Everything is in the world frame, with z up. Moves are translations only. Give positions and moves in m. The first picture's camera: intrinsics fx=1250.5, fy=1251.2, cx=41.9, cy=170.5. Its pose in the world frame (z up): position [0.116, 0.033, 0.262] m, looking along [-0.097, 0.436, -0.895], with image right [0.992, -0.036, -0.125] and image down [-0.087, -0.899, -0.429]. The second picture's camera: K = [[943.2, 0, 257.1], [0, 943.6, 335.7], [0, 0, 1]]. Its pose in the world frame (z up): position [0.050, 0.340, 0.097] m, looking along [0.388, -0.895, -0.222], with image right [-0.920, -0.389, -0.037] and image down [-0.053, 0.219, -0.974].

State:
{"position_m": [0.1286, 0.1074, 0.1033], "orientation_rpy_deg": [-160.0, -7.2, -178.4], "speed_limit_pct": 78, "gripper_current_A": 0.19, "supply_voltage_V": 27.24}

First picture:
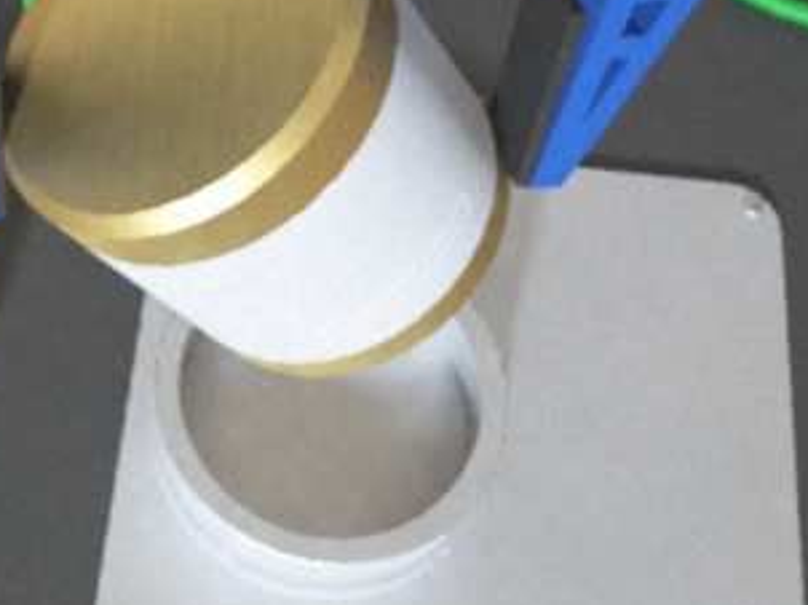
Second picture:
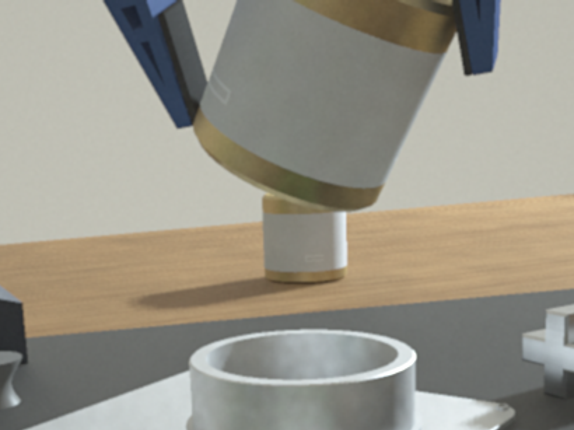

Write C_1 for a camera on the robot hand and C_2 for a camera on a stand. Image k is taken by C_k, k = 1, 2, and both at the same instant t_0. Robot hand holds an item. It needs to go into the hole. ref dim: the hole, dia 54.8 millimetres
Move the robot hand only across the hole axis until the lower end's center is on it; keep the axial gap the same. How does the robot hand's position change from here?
[0.0009, -0.0114, 0.0000]

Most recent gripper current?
0.19 A
